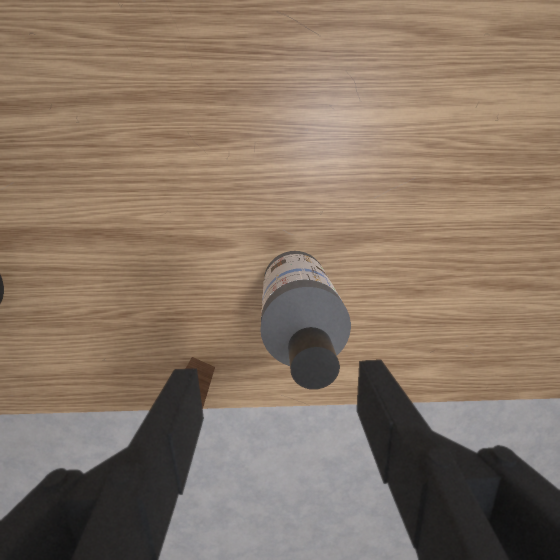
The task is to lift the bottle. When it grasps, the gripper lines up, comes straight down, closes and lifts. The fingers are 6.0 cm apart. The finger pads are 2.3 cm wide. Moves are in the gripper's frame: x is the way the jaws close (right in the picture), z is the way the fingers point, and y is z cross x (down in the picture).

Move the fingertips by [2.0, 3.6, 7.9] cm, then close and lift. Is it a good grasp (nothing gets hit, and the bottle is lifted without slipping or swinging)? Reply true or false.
true

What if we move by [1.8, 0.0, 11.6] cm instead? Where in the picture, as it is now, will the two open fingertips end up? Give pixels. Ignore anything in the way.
[259, 288] and [339, 285]

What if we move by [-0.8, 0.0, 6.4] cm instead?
[211, 320] and [314, 316]

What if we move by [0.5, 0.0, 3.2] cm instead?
[224, 348] and [348, 342]

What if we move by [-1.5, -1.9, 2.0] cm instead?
[170, 327] and [311, 320]
